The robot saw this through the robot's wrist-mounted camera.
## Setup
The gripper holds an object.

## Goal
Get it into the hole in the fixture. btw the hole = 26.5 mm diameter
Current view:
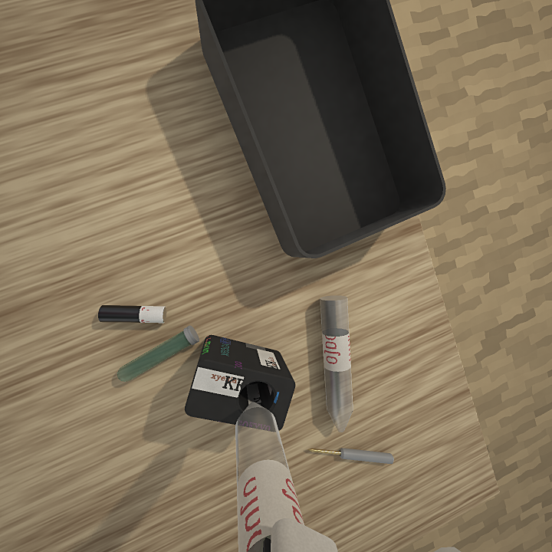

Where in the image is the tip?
[253, 406]
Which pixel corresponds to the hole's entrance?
[256, 399]
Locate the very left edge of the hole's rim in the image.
[238, 404]
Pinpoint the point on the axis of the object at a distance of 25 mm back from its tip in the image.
[256, 429]
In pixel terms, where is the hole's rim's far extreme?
[259, 416]
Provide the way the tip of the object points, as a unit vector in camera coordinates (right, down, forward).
[-0.16, -0.08, 0.98]
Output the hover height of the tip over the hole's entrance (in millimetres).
11.4
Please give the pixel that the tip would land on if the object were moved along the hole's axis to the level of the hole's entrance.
[251, 397]
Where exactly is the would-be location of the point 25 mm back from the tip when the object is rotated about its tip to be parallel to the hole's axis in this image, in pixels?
[256, 429]
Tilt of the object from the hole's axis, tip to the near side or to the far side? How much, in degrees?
0 degrees
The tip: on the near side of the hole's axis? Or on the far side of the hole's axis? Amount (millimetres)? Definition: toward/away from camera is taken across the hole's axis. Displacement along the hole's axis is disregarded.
2.4 mm to the near side
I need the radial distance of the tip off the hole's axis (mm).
4.1
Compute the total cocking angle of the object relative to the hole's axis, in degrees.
0
